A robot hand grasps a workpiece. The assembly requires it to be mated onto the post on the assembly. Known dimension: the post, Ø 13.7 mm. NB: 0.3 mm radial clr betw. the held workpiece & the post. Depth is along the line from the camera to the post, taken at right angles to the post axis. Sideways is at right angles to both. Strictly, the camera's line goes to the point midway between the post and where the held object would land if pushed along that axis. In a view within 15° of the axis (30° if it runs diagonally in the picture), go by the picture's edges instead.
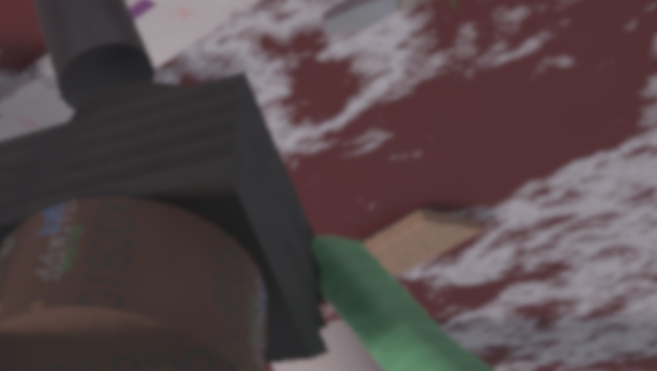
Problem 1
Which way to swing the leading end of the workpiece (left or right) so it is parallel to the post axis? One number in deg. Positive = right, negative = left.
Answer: -14

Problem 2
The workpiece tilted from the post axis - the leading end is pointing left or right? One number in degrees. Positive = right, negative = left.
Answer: 14

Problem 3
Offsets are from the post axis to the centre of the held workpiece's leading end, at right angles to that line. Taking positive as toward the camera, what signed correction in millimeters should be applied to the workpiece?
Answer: +4.2 mm

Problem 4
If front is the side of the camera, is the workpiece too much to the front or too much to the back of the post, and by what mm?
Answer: Too much to the back, 4.2 mm.

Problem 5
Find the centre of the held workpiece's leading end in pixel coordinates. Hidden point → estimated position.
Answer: [145, 146]

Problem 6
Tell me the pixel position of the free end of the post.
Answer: [106, 80]

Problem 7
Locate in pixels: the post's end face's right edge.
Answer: [153, 64]

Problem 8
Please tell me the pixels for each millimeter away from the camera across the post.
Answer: 5.2

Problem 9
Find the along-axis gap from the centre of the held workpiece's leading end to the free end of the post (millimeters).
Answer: 13.8 mm

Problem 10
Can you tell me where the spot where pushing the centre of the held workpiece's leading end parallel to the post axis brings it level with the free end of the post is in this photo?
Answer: [126, 96]

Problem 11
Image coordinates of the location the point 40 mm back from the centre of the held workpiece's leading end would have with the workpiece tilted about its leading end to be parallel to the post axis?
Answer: [219, 341]
